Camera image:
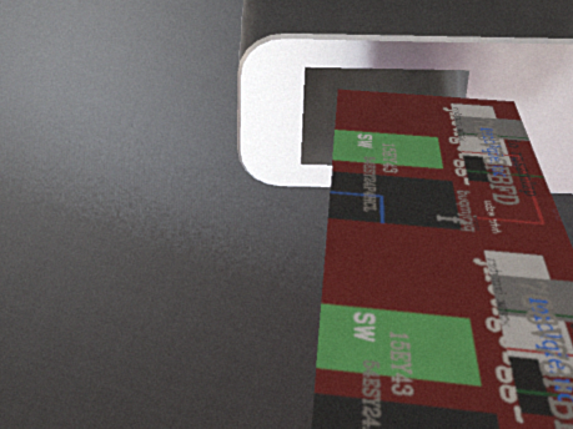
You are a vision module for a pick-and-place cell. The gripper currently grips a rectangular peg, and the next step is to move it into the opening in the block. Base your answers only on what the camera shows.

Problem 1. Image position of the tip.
[419, 150]

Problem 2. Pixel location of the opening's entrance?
[382, 119]

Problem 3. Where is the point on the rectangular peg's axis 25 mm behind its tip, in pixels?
[426, 205]

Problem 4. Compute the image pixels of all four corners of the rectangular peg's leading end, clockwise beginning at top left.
[337, 89], [514, 101], [499, 210], [331, 196]

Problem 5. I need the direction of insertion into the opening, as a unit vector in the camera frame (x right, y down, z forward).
[0.05, -0.46, 0.89]

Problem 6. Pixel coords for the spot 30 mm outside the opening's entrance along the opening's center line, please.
[396, 189]

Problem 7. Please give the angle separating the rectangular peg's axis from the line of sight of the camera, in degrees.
26

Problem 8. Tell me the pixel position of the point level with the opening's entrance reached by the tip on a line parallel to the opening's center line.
[406, 100]

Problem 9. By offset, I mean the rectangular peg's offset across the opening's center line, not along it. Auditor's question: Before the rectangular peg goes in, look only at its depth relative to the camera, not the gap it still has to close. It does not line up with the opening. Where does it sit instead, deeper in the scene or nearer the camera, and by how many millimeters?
Nearer the camera, 3.8 mm

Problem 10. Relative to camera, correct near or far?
Far

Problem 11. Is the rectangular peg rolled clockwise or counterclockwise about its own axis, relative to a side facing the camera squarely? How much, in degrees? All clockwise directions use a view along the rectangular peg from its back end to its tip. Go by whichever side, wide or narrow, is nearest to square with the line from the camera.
11 degrees clockwise

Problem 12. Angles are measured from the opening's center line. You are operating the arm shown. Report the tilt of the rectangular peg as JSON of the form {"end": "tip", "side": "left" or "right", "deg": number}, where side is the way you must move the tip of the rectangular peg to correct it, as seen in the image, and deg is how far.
{"end": "tip", "side": "left", "deg": 3}

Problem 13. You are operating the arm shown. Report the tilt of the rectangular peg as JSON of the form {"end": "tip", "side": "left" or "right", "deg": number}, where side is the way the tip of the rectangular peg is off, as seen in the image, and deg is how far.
{"end": "tip", "side": "right", "deg": 3}

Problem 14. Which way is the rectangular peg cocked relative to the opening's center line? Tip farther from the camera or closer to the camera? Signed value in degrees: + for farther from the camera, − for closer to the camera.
9

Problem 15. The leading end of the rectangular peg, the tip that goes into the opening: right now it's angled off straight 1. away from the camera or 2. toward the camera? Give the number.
1
